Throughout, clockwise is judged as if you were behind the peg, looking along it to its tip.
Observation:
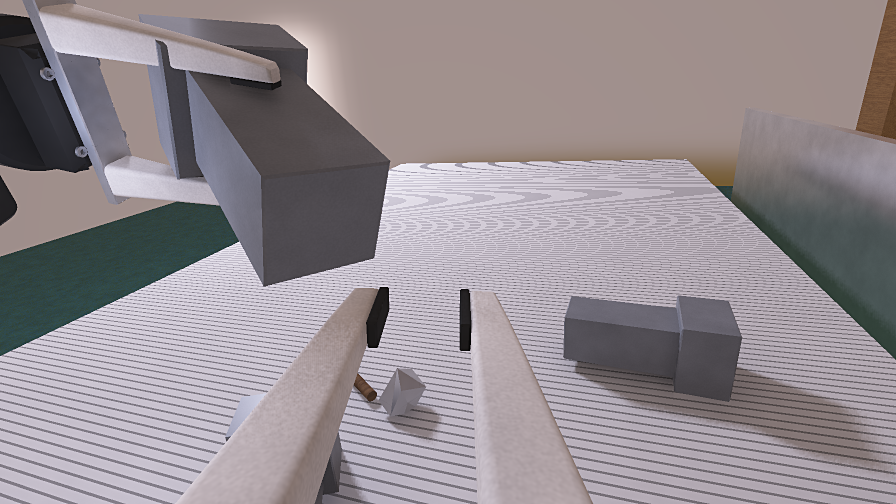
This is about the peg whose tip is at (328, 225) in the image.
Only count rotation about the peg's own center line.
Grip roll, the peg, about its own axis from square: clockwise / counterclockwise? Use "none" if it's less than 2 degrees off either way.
counterclockwise
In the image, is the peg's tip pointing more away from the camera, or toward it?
toward
